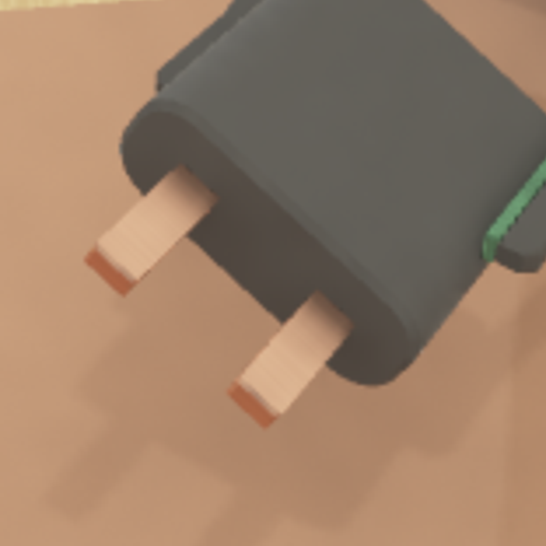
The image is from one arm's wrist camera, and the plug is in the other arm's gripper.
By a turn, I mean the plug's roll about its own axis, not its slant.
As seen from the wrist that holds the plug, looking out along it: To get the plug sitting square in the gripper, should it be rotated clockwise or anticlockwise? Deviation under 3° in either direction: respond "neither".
Clockwise
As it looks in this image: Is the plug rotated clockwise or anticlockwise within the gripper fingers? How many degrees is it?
Clockwise, 24°
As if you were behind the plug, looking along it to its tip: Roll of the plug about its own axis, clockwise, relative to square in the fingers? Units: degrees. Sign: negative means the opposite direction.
-24
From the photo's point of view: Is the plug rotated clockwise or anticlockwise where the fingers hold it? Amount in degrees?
Clockwise, 24°
